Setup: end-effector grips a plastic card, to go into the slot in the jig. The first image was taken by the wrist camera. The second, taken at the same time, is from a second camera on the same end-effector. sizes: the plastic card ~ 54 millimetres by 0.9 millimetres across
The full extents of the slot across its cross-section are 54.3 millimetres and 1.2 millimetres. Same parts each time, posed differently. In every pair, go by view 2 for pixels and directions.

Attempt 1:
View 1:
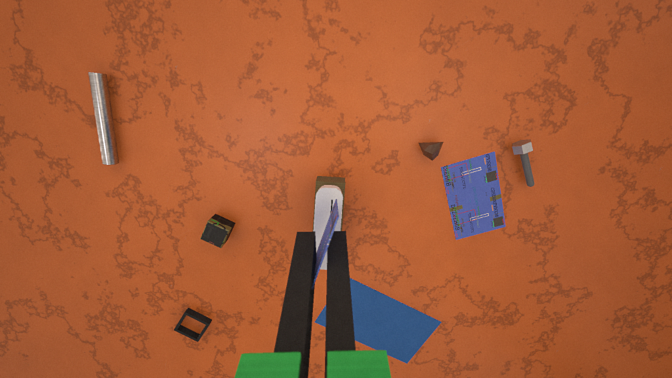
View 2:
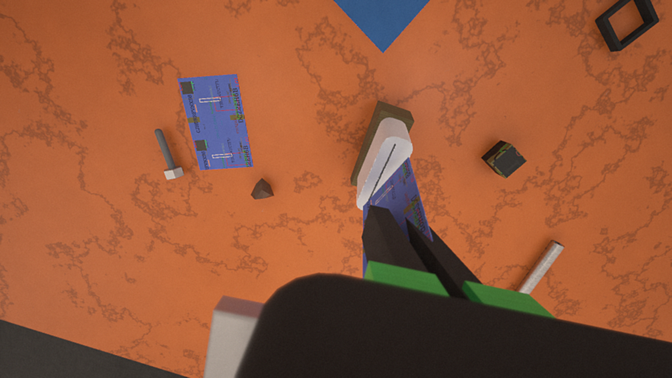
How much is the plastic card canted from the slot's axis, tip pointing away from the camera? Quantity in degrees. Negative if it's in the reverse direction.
0
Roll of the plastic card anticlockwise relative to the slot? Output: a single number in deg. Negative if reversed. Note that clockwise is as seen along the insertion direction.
-16
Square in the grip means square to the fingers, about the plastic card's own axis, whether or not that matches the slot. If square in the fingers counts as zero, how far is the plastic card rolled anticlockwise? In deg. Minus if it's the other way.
-21

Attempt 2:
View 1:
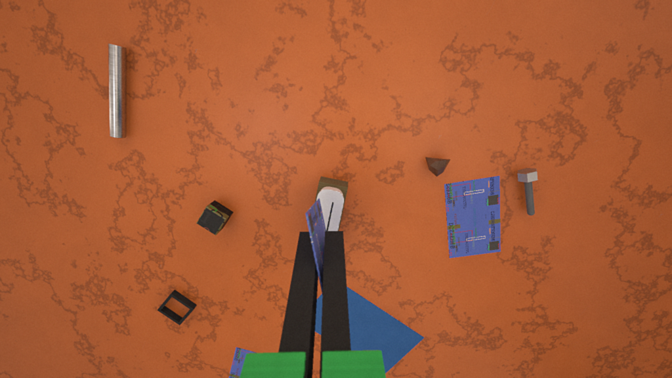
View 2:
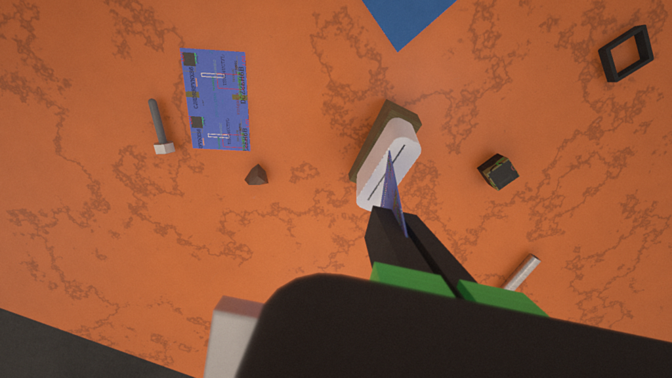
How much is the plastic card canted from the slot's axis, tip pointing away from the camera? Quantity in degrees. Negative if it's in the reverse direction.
-1
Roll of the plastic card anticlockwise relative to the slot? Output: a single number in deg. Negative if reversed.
+23
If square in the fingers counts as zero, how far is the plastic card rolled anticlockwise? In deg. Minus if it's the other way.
+10

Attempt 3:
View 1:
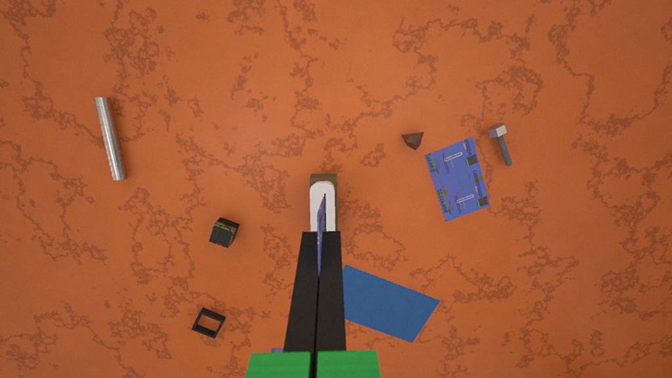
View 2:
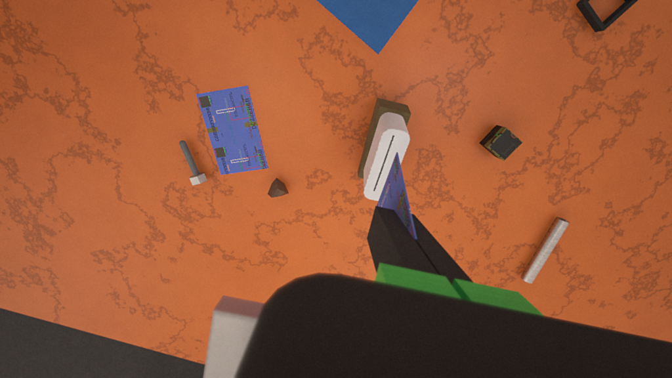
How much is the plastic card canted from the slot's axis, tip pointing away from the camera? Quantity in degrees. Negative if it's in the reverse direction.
0
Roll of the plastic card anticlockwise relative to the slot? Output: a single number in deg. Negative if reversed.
0
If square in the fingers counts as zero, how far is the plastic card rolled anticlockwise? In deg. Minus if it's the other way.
0
